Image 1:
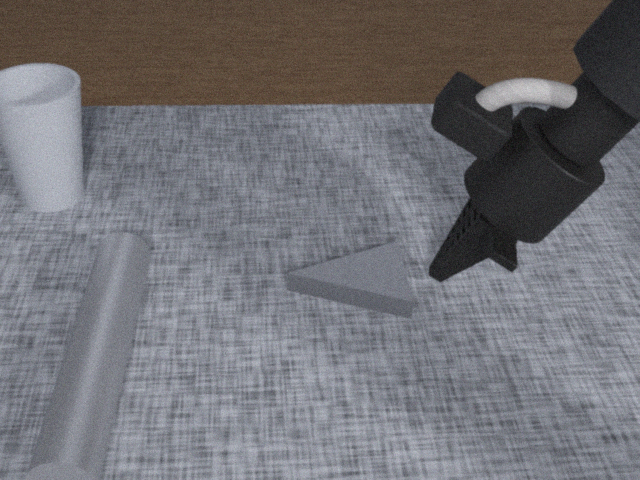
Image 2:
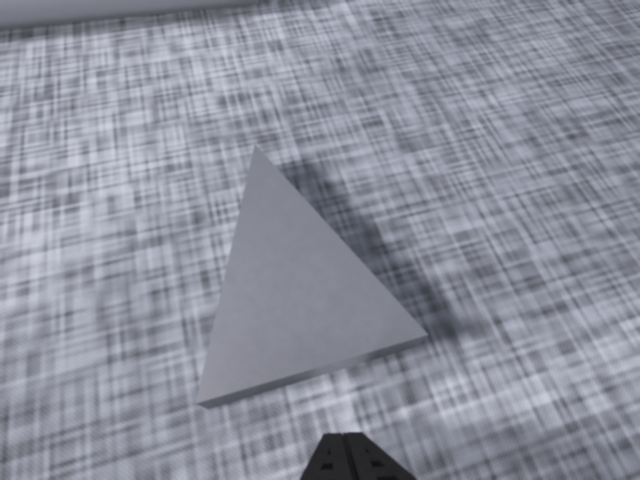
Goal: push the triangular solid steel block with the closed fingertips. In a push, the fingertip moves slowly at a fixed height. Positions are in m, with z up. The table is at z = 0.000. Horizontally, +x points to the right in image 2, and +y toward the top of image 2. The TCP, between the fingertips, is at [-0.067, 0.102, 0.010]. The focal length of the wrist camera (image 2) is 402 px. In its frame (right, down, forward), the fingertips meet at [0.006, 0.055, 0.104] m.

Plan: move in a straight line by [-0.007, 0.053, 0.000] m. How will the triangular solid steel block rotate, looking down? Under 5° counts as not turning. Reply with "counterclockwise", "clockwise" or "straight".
counterclockwise
